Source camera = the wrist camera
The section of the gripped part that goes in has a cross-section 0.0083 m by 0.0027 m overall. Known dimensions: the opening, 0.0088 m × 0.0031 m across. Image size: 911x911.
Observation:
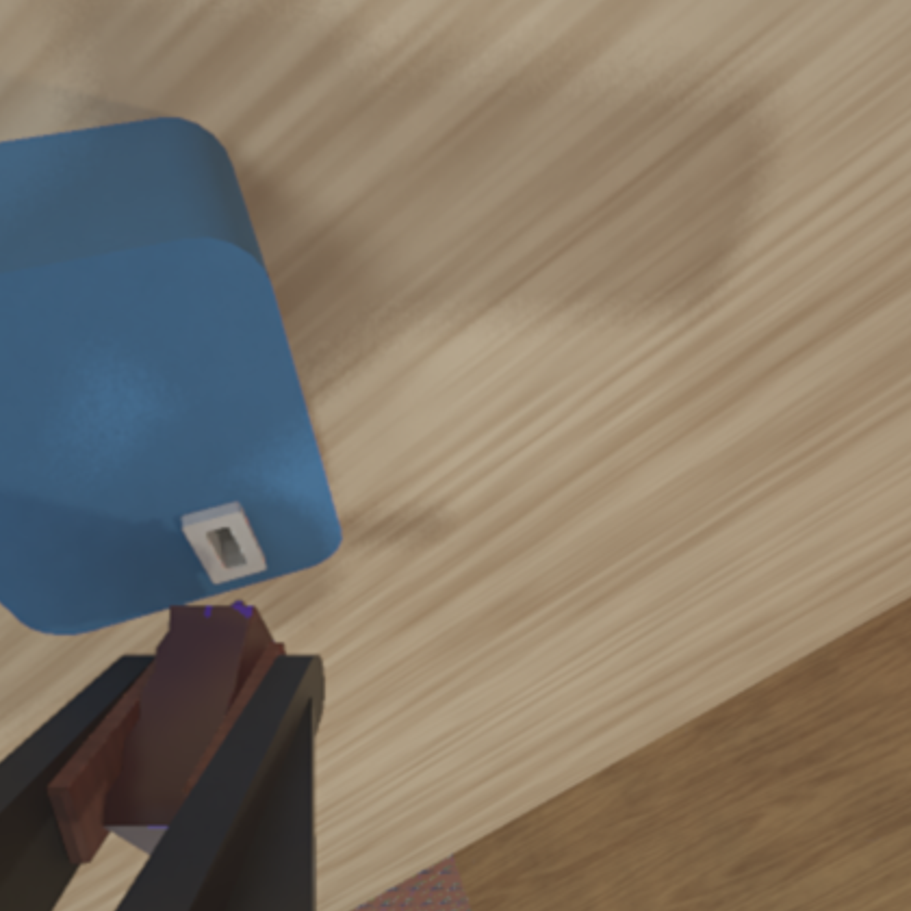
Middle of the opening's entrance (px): (226, 549)
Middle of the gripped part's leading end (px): (243, 607)
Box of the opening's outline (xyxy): [207, 528, 245, 569]
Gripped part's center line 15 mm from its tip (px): (218, 706)
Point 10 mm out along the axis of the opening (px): (237, 605)
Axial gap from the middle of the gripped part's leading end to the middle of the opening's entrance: 7.0 mm
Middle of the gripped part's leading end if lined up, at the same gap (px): (233, 587)
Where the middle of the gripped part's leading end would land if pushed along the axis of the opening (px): (236, 570)
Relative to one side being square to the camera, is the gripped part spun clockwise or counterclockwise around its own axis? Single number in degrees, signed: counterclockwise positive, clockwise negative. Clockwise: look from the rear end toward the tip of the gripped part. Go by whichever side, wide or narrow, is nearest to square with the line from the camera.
24
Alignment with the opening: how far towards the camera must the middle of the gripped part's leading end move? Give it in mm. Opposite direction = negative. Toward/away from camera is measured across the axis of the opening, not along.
4.9
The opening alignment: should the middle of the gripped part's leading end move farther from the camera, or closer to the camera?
Closer
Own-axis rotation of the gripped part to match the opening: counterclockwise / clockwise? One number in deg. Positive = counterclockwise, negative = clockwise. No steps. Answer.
-1
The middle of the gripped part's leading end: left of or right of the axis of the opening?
Right
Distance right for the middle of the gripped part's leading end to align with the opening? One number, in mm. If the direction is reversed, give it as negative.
-0.8
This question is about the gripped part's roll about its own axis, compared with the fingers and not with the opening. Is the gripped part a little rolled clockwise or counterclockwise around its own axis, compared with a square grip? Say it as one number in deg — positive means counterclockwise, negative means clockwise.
1
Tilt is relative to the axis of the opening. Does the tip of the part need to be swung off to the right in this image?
No.
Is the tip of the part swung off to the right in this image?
Yes.
